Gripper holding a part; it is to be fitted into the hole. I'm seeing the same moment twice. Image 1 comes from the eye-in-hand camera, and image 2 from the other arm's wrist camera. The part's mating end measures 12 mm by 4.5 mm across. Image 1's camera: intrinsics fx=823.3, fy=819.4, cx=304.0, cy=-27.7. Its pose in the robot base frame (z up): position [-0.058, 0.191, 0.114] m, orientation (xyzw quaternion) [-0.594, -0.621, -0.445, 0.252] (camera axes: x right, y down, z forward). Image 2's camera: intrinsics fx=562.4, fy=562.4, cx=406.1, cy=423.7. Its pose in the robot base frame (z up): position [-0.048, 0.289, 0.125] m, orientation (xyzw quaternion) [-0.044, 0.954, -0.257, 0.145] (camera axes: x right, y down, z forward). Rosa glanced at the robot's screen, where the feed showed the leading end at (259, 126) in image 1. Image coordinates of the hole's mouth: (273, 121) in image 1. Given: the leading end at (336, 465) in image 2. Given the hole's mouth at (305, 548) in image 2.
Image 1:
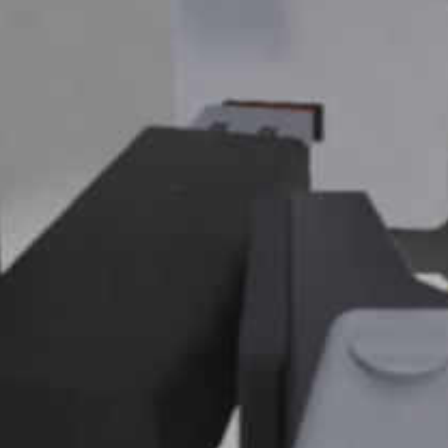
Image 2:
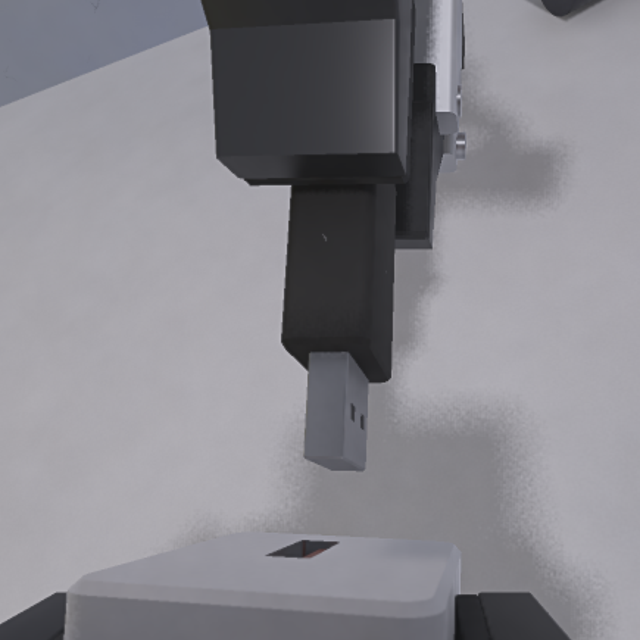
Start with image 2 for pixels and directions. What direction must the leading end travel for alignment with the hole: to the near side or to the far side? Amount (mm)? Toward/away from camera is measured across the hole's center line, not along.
far side, 0.7 mm

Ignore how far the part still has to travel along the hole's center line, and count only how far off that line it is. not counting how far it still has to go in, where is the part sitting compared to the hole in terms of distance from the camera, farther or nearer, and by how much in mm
nearer, 0.7 mm

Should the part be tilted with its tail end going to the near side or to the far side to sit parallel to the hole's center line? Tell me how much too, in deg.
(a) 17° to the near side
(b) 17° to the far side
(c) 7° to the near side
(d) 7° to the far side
c

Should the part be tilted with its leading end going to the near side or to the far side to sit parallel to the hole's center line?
far side

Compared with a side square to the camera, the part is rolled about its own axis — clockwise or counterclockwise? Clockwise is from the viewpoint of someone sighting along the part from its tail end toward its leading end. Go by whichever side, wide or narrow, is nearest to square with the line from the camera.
clockwise
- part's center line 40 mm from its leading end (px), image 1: (92, 379)
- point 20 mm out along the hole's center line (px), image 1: (247, 197)
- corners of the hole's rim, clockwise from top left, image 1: (222, 99), (324, 103), (324, 142), (222, 138)
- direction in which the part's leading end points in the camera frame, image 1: [0.21, -0.23, 0.95]
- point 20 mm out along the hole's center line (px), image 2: (313, 376)
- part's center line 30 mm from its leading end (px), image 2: (347, 229)
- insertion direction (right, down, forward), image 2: [-0.03, 1.00, -0.07]
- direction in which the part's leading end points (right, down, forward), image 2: [-0.02, 0.98, -0.19]
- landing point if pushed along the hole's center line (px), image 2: (333, 549)
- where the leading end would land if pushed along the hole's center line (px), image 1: (270, 96)

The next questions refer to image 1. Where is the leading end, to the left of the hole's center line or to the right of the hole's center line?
left

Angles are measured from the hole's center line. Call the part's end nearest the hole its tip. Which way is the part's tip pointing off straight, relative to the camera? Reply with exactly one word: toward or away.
toward
